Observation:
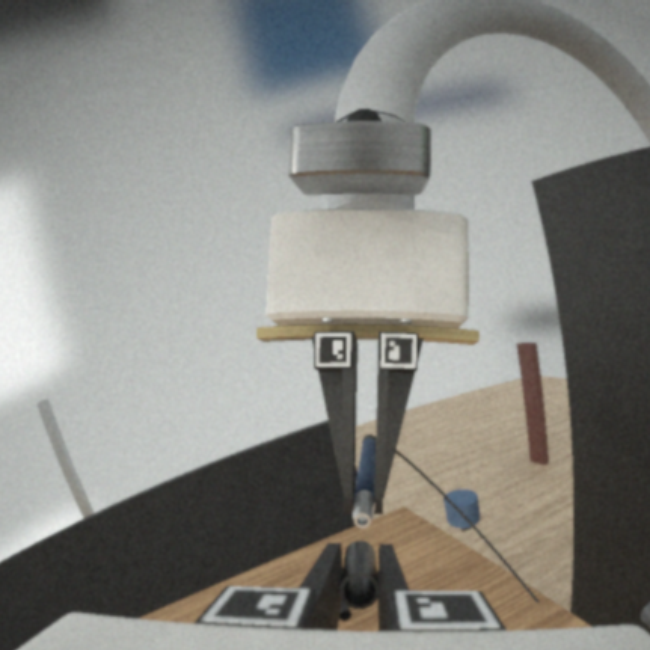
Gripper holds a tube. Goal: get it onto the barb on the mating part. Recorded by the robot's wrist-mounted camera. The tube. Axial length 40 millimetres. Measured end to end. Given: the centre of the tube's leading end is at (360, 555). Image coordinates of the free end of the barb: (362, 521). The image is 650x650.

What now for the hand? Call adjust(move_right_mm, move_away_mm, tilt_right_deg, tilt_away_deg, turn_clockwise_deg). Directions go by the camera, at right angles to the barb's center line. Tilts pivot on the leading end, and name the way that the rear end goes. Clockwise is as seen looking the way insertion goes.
adjust(-0.3, -2.7, -1, 15, 0)
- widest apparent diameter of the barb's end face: 17 px
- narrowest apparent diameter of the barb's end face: 15 px
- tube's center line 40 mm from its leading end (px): (359, 590)
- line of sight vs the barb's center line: 26.5°
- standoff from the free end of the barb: 26 mm
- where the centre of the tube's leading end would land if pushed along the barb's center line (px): (362, 526)
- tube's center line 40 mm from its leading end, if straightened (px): (354, 618)
